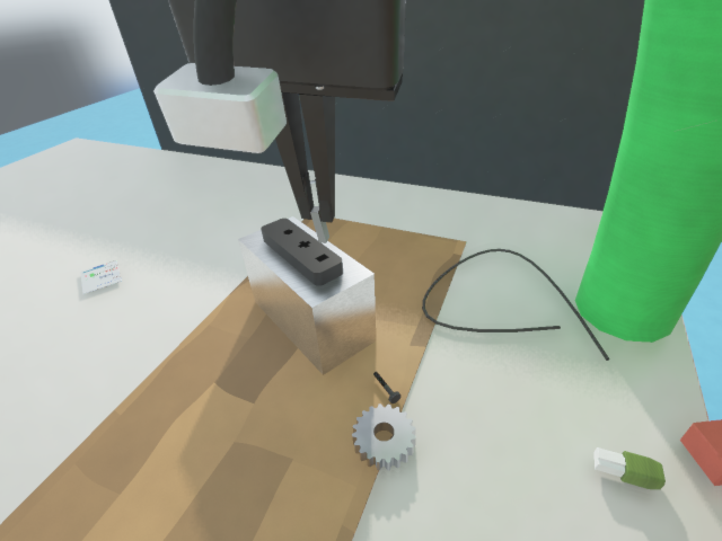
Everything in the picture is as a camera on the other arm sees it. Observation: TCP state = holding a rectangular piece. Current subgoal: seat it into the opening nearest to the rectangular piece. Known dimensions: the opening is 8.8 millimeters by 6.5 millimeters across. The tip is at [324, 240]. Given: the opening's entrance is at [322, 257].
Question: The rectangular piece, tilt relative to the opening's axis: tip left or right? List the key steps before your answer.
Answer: Tip at [324, 240]
20 mm back along its center line: [318, 217]
If it were straight, that would be at [321, 216]
The difference has a component of 3.5 px left
At about 1.43 px/mm, that's 3.5 / 1.43 = 2.4 mm
Its upper end leans asin(2.4 / 20) = 7° that way, so its tip points right
So: Right

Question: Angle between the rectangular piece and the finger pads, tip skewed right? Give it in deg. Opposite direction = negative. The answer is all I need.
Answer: +9

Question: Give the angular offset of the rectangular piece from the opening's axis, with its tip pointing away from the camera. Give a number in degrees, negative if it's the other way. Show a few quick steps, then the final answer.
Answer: If it were straight, the rectangular piece would be seen about 57° from end-on
It's seen about 56° from end-on
Its upper end leans 57 - 56 = 1° closer to the camera, so its tip points farther from the camera
So: +1

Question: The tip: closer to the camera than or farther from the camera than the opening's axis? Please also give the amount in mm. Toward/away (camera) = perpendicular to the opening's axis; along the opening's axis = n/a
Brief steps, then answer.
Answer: Tip at [324, 240], opening at [322, 257]
Gap along the axis ≈ 15.1 mm
Pushed straight in, it lands at [326, 256]
Its miss has a component of 0.5 px farther from the camera
Scale that way ≈ 0.77 px/mm
Offset = 0.5 / 0.77 = 0.6 mm
So: 0.6 mm farther

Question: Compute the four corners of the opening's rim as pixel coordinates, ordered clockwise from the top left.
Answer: [314, 258], [324, 253], [329, 257], [319, 262]

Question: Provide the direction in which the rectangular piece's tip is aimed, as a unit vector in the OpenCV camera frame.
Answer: [0.16, 0.75, 0.64]
